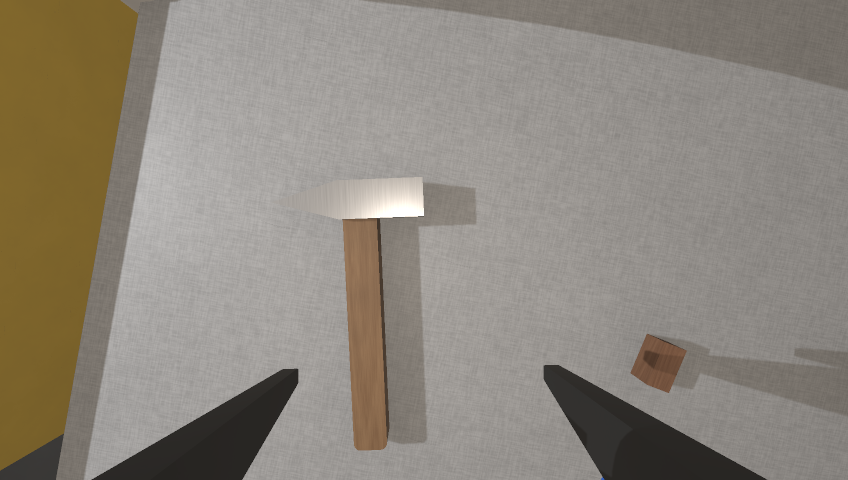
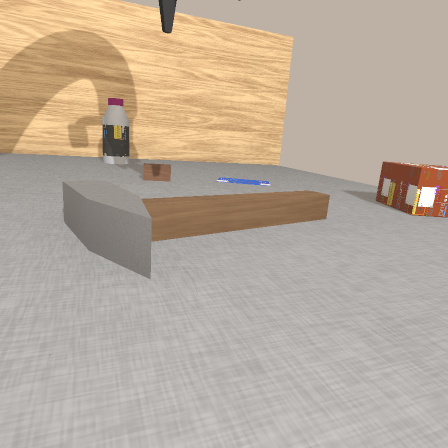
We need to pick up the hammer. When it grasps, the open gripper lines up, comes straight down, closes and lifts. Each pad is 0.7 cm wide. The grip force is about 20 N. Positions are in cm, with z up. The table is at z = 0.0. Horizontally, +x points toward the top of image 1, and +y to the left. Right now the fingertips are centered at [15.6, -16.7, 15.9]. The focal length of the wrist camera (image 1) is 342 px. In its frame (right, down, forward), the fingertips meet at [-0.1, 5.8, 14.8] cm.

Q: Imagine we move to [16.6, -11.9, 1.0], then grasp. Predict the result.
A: It swings in the fingers, since they grip too far from its center of mass.

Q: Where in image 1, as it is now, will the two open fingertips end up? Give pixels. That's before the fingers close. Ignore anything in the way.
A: [302, 289] and [425, 287]

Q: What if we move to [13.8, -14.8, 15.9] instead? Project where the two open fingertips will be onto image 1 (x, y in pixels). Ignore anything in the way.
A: [253, 416] and [497, 412]

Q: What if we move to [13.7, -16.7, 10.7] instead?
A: [329, 369] and [510, 366]

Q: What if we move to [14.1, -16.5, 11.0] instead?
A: [325, 363] and [508, 360]

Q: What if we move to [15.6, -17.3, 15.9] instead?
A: [310, 375] and [555, 371]

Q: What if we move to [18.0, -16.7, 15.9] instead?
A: [297, 321] and [544, 318]

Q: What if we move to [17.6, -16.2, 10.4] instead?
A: [322, 301] and [501, 298]

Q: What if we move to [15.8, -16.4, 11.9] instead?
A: [318, 339] and [511, 337]

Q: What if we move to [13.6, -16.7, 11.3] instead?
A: [327, 374] and [513, 372]
